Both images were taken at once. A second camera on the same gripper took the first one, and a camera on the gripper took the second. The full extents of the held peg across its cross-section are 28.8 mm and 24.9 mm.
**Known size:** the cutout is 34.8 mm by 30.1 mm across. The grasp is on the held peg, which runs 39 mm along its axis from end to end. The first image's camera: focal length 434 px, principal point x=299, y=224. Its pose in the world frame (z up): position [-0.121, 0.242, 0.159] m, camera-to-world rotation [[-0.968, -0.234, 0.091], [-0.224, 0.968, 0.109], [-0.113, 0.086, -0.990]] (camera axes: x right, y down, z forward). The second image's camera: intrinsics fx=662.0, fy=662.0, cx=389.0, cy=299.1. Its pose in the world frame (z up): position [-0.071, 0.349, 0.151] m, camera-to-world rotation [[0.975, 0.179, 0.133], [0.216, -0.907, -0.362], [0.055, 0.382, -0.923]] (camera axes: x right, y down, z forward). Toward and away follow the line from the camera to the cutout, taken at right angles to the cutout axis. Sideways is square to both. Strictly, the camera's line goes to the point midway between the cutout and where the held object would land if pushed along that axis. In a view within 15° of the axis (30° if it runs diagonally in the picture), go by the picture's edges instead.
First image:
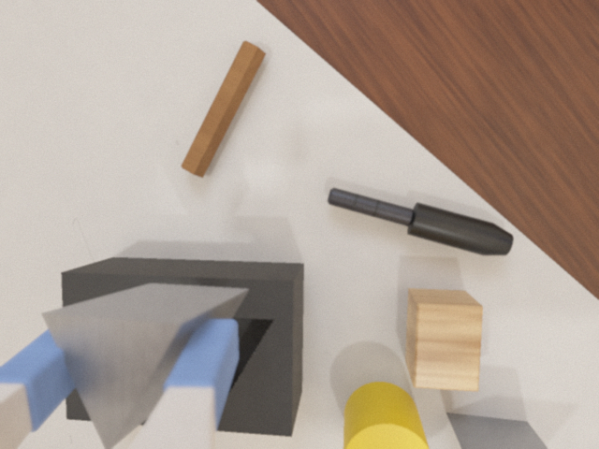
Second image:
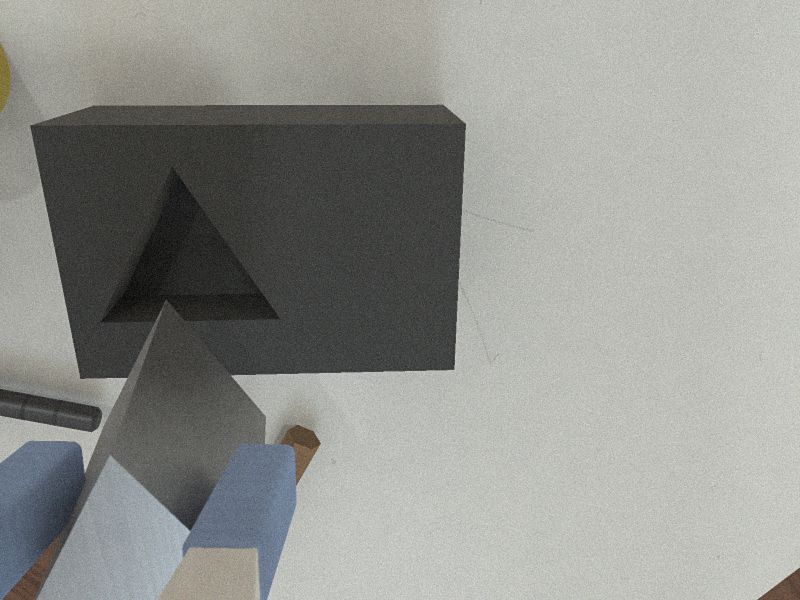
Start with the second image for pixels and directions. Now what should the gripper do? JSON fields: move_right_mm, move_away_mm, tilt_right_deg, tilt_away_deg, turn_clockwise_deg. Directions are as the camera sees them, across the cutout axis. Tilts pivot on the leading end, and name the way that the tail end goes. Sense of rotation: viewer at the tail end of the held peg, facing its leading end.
{"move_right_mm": -8.7, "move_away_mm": -12.3, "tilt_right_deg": -6, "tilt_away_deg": -1, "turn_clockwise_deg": 0}
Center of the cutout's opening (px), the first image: x=219, y=348
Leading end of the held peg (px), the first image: x=198, y=316
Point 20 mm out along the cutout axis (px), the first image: x=197, y=375
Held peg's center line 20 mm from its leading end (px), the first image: x=161, y=335
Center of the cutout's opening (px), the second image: x=185, y=272
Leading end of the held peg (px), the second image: x=179, y=384
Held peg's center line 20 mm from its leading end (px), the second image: x=160, y=458
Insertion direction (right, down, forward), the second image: [-0.06, -0.38, 0.92]
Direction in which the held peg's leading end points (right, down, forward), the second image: [-0.14, -0.44, 0.89]
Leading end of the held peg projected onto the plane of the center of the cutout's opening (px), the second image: x=198, y=343
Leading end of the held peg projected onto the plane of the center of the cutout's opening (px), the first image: x=216, y=301
